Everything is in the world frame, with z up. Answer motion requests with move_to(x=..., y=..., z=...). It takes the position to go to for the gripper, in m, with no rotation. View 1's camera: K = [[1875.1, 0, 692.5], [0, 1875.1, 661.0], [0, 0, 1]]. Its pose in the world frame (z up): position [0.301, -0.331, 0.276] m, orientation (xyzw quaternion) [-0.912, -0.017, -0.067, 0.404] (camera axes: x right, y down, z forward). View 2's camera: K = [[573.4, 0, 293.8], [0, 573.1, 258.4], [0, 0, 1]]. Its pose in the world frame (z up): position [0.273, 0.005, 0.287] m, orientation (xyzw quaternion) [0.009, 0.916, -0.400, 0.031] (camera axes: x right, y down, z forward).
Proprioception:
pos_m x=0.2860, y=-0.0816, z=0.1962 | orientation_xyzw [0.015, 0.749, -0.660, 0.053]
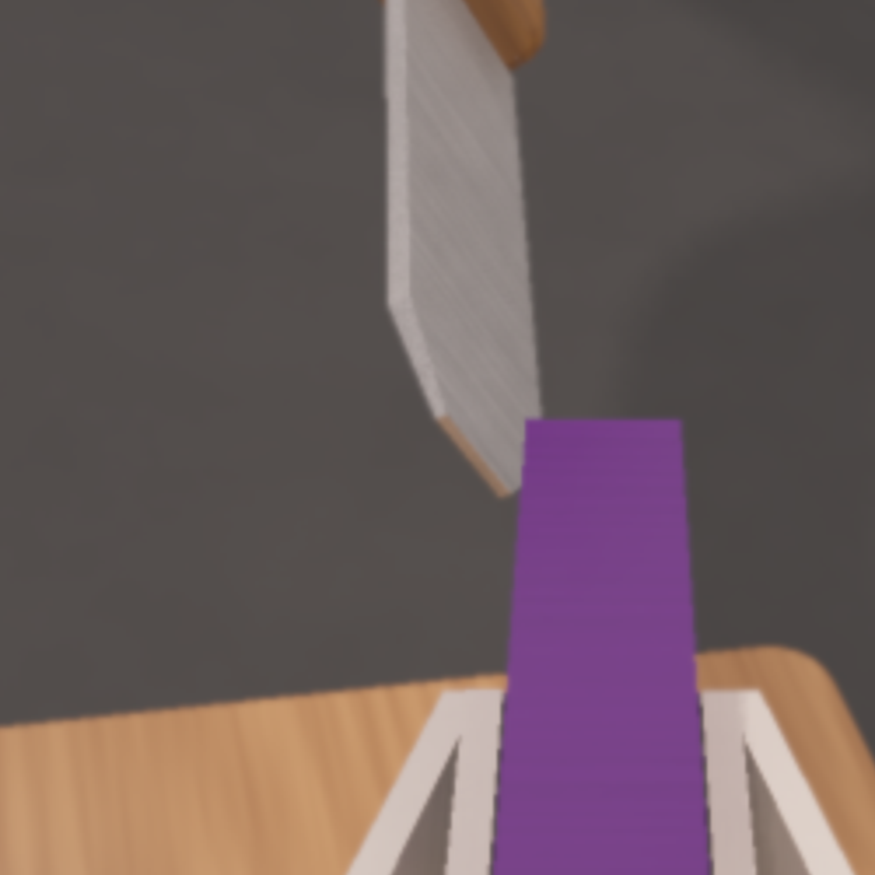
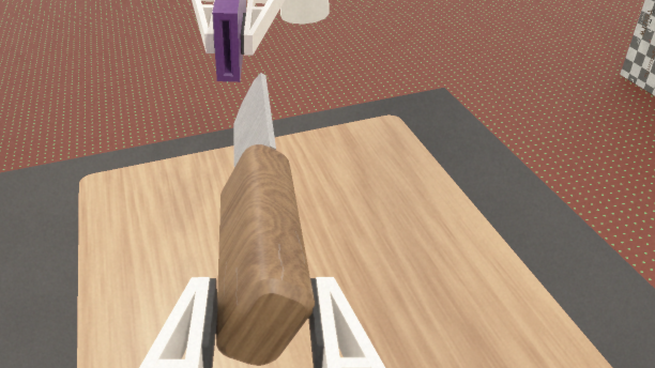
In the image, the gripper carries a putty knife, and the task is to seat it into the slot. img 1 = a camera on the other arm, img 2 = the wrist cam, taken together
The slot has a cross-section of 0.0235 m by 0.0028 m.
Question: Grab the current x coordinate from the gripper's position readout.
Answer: 0.2860
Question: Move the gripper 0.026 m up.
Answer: move_to(x=0.2860, y=-0.0816, z=0.2222)
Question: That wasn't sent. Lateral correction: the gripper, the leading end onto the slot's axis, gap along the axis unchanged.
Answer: move_to(x=0.2963, y=-0.0812, z=0.2005)
